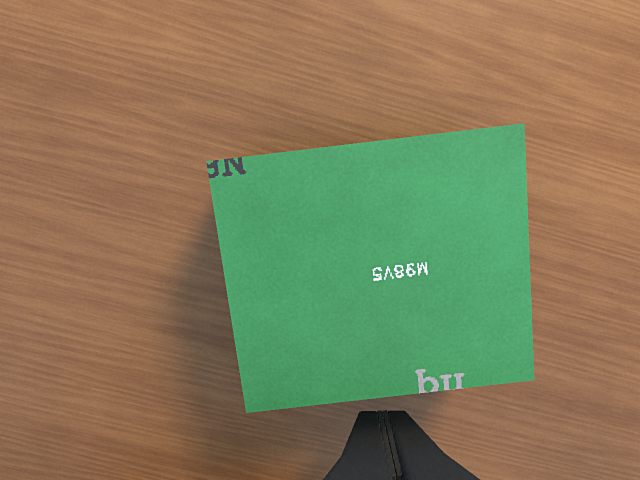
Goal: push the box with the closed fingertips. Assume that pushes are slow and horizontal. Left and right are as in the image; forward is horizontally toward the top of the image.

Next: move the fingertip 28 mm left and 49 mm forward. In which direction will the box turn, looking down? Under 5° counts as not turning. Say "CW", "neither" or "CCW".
CW

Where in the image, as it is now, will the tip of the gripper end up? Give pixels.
(296, 274)

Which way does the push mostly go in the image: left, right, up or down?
up
